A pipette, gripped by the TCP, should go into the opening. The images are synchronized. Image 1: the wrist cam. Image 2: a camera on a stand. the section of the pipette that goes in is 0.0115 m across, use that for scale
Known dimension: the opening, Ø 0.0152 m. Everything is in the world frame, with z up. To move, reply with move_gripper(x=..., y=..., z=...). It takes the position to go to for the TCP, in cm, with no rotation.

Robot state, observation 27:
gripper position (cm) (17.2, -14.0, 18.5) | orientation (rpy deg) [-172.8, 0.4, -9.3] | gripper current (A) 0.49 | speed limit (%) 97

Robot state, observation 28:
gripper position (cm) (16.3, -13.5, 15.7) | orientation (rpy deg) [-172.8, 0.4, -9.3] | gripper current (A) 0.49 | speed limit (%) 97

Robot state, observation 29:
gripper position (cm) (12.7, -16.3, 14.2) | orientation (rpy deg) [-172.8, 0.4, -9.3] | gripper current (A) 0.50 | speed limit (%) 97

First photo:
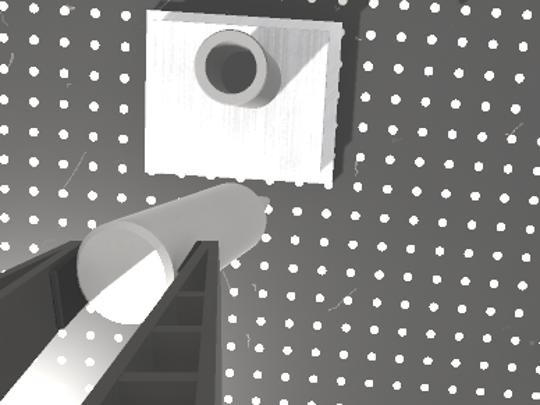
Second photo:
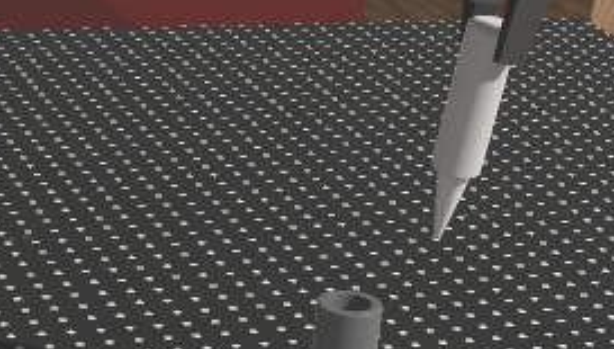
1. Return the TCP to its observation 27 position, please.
move_gripper(x=17.2, y=-14.0, z=18.5)
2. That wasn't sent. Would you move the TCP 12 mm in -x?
move_gripper(x=11.5, y=-16.3, z=14.2)
